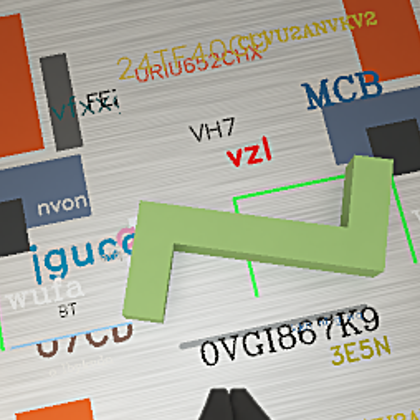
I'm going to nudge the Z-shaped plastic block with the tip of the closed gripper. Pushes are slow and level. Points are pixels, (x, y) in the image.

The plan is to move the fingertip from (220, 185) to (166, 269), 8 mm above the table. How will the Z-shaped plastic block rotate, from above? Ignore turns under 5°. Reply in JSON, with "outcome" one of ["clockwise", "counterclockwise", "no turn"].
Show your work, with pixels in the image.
In the image, it goes mostly down.
The center of mass is at (258, 239).
The push's line passes left of the center of mass.
Pushing down, left of the center of mass, turns it counterclockwise.
Answer: {"outcome": "counterclockwise"}
